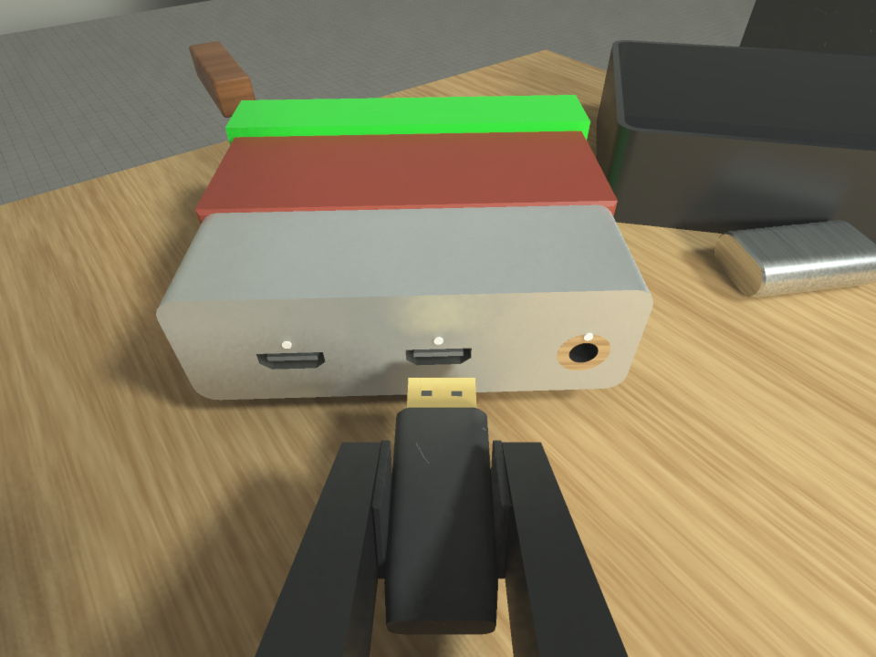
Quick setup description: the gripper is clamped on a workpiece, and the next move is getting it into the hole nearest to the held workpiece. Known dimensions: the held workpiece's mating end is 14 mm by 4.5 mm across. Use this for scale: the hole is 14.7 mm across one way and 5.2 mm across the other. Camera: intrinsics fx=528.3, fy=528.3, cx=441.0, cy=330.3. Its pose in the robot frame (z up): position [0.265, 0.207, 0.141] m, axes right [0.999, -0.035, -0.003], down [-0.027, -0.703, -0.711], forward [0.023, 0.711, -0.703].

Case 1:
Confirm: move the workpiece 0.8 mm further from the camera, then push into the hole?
No. Tilt the workpiece's tail end 2° to the right and 2° nearer to the camera, pivoting on its leading end. Then make that move, and push it straight in.

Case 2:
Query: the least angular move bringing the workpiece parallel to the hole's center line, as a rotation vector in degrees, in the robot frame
[-2, 0, 2]

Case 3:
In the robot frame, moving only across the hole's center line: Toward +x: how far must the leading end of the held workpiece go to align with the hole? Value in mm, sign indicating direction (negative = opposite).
-0.4

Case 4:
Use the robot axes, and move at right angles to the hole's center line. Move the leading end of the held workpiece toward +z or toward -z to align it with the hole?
-z

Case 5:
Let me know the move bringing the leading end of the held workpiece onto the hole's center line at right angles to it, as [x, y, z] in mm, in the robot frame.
[-0.4, 0.0, -0.8]

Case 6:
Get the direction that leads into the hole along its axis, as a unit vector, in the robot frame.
[0.00, 1.00, 0.00]
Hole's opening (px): [438, 356]
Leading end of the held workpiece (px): [441, 383]
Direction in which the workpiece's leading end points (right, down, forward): [0.00, -0.73, 0.68]
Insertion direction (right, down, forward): [-0.03, -0.70, 0.71]

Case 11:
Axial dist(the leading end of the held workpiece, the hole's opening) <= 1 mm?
No
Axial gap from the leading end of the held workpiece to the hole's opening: 8.4 mm
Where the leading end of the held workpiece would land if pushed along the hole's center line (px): [440, 354]
